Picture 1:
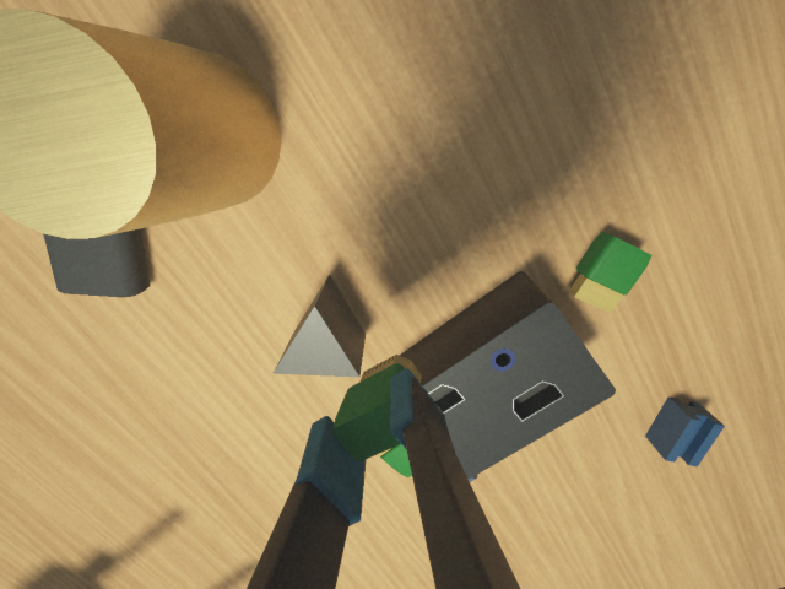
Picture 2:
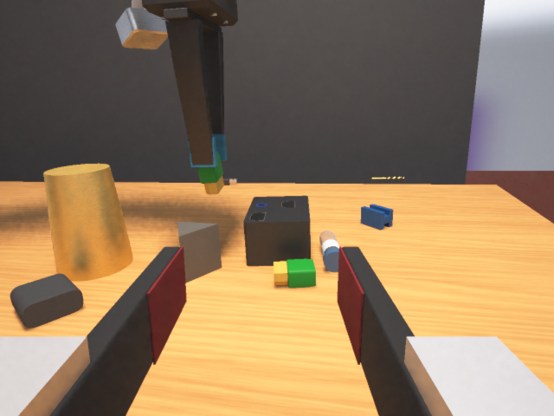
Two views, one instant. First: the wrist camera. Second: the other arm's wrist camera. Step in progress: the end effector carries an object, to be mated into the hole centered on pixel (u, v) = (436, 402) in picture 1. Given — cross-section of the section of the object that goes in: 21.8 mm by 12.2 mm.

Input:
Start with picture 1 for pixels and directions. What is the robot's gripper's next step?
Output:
Swing the object's tail end 8° right, pivoting on its tip. Turn it 4° counterclockwise, as seen from its tail end. Shift the object 19.0 mm right and 33.3 mm away from the camera. Then push it straight in.
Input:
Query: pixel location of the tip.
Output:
[389, 374]
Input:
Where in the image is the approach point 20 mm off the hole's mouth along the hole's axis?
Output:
[441, 432]
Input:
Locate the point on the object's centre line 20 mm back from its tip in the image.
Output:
[379, 407]
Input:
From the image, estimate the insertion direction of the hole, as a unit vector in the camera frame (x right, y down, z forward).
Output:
[0.00, -0.37, 0.93]
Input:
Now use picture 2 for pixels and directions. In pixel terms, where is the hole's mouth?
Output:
[257, 216]
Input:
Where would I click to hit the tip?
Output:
[215, 190]
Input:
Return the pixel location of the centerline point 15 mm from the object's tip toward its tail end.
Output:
[211, 174]
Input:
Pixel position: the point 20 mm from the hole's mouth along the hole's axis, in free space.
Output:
[256, 195]
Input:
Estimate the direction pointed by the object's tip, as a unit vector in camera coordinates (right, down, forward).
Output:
[0.14, 0.91, 0.39]
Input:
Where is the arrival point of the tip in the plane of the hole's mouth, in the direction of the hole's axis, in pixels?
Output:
[217, 216]
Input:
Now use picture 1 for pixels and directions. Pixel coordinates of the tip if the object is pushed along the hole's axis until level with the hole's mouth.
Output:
[389, 343]
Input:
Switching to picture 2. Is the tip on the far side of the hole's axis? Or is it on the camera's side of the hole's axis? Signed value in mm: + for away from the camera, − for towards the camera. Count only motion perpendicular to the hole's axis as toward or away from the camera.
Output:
9.4
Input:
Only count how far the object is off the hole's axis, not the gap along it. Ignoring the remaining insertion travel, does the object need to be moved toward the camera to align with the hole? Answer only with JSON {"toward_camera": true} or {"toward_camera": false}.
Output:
{"toward_camera": true}
